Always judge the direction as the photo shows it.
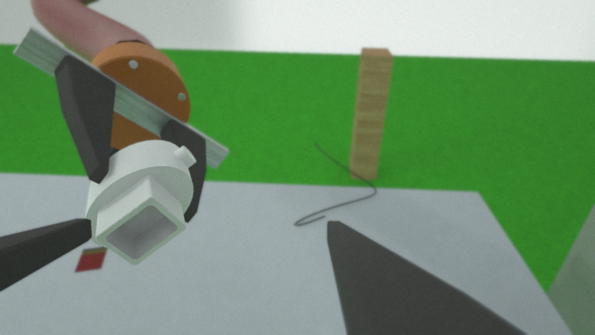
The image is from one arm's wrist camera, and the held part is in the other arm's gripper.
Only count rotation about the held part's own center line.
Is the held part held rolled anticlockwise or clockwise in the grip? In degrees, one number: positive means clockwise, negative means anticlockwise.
17

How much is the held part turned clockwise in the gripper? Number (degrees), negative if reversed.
17
